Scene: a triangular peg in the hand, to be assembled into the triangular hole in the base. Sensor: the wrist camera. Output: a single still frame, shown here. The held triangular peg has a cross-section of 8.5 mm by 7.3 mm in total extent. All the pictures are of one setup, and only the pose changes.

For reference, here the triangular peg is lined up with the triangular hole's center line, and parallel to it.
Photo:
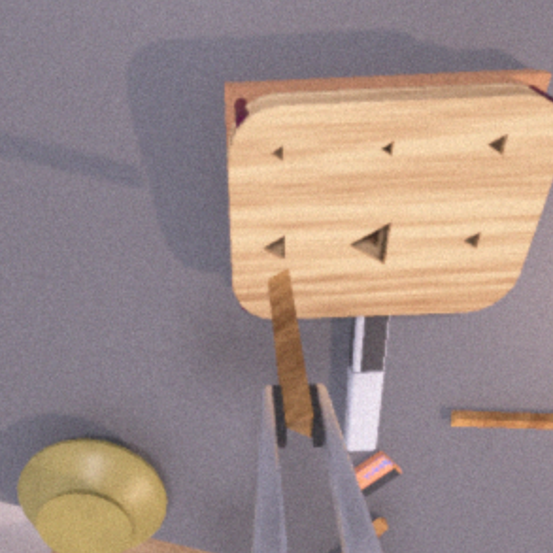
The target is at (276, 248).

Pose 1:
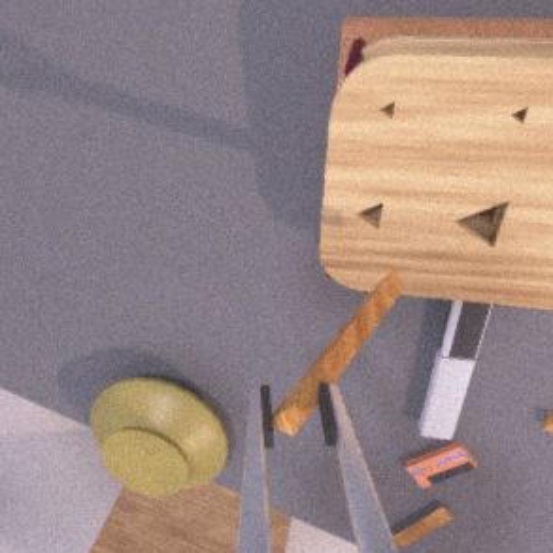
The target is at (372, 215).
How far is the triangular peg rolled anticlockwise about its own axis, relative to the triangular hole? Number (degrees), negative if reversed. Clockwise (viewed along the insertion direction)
27

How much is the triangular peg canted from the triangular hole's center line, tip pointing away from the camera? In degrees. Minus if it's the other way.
3

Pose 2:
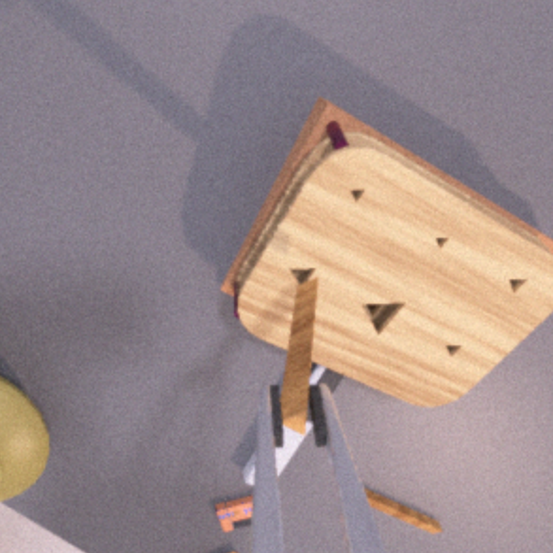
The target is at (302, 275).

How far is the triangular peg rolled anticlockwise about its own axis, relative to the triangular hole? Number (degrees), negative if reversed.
30

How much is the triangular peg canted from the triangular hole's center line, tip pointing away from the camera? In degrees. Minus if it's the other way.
5

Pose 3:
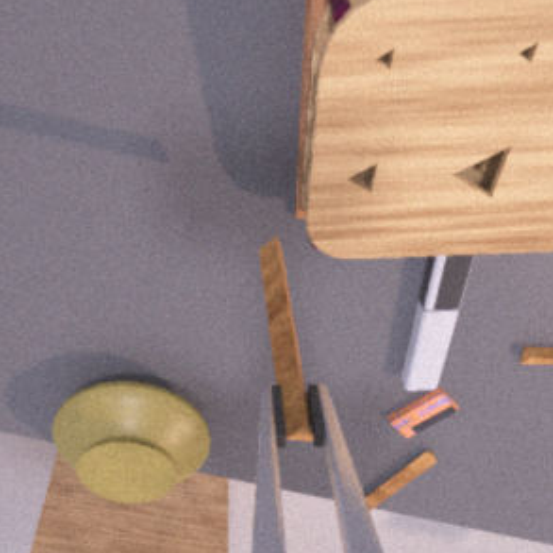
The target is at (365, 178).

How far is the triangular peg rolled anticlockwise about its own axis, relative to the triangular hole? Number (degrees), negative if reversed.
16

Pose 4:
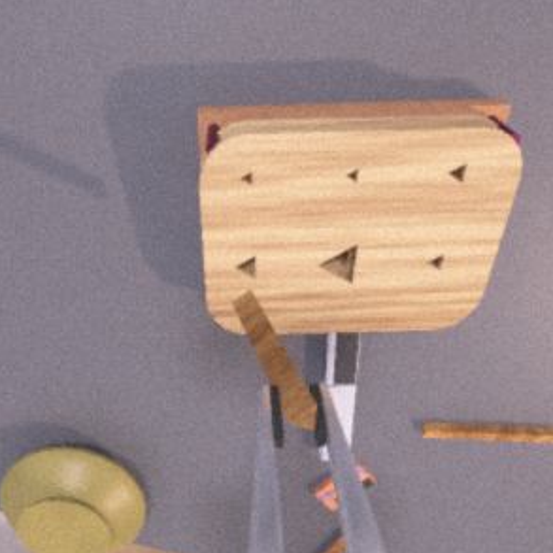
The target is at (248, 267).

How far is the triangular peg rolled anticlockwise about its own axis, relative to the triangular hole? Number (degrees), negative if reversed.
1

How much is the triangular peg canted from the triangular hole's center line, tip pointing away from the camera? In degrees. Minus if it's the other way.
7

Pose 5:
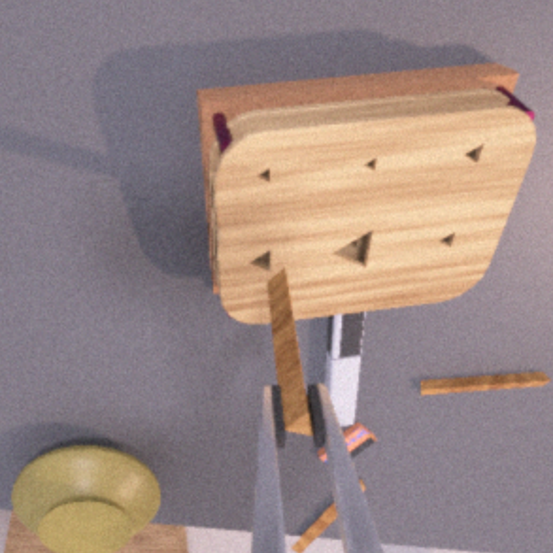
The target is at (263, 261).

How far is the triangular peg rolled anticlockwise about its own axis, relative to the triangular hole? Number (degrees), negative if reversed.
11

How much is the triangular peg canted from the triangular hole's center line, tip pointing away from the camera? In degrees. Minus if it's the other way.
10

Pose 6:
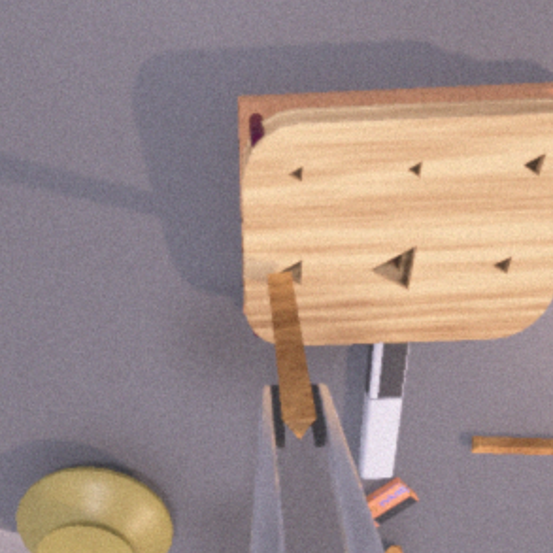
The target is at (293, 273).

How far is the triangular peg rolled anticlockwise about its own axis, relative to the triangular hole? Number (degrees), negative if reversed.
-27

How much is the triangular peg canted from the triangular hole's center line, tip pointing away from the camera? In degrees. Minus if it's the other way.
0

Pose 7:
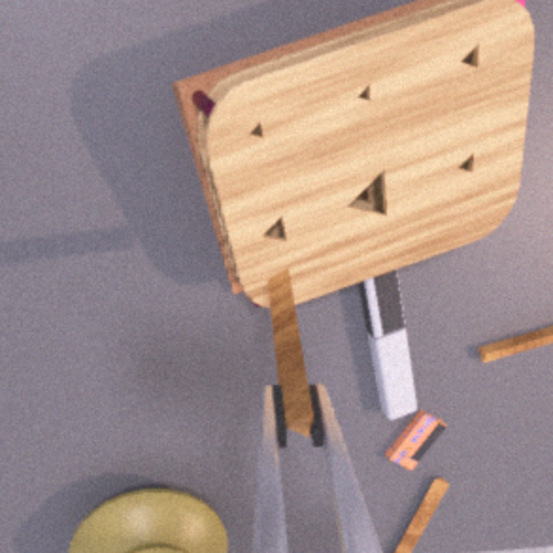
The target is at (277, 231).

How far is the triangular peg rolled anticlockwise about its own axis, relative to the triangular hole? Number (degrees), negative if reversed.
-13

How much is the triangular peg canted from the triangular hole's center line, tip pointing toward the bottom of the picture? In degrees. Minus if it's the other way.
-4
